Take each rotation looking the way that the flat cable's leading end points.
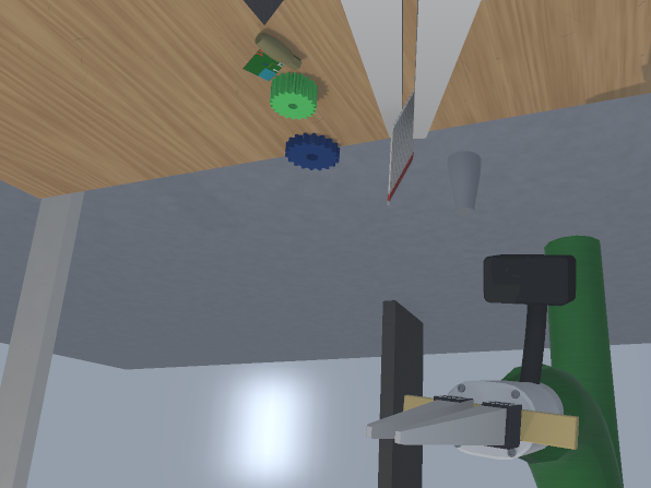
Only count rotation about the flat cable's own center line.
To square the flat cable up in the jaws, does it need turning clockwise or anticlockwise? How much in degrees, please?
26 degrees anticlockwise
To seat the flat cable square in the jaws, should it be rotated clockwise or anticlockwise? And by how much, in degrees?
26 degrees anticlockwise
